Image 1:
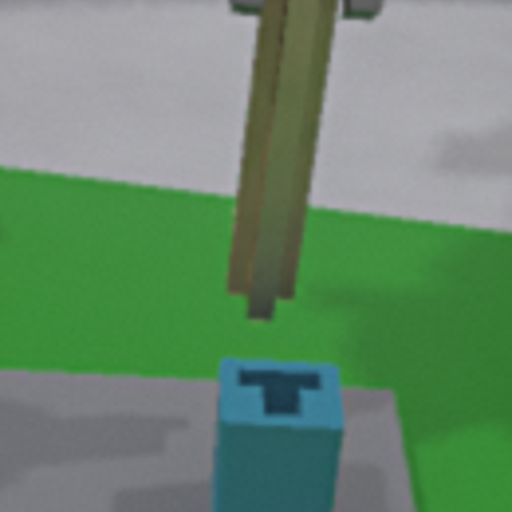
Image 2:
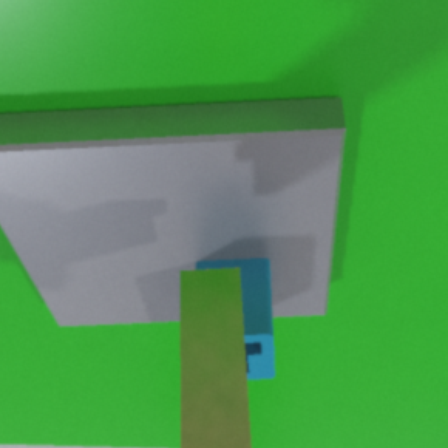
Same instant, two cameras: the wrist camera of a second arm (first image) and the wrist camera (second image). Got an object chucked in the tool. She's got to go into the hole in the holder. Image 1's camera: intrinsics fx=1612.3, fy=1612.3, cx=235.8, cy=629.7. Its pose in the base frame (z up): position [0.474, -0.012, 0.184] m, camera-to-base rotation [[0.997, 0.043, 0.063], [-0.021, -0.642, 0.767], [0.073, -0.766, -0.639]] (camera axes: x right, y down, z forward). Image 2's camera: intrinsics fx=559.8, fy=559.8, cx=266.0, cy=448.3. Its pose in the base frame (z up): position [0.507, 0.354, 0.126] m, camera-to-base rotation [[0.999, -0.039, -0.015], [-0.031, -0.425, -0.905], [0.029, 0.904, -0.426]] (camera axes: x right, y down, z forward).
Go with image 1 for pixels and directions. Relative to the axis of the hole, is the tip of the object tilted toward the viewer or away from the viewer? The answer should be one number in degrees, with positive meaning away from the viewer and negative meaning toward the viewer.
-0.4
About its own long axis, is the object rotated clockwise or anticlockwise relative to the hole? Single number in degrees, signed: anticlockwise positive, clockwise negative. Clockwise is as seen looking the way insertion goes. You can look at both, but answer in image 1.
-1.8
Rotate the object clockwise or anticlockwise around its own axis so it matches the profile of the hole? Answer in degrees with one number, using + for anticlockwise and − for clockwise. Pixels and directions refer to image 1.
1.8
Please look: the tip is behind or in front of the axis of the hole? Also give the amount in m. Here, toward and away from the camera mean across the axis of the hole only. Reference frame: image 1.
behind, 0.029 m
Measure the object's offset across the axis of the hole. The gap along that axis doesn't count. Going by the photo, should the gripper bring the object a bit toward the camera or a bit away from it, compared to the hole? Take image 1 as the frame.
A bit toward the camera, 29 mm.
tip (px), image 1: (259, 306)
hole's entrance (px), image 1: (281, 392)
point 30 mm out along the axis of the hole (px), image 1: (298, 231)
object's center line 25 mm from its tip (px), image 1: (276, 179)
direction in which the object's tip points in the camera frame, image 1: [-0.11, 0.77, 0.63]
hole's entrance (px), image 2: (235, 359)
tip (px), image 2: (212, 286)
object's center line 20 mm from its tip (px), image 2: (215, 360)
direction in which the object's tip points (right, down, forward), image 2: [-0.07, -0.90, 0.43]
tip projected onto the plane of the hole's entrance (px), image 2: (212, 285)
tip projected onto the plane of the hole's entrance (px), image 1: (259, 308)
